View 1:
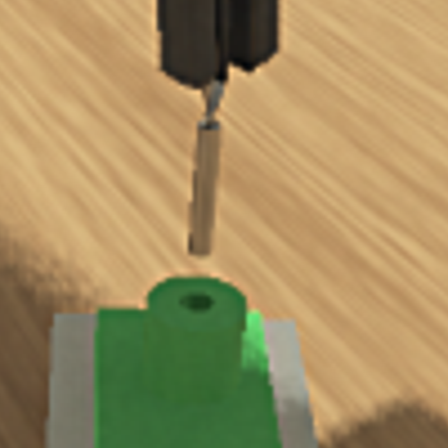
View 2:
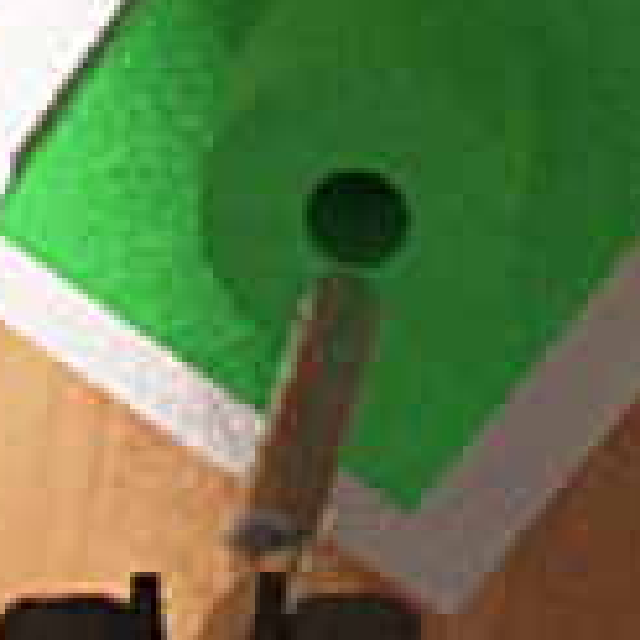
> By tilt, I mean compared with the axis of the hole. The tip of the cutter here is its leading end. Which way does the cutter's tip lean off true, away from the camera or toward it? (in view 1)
Toward

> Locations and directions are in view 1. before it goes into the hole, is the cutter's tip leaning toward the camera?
yes
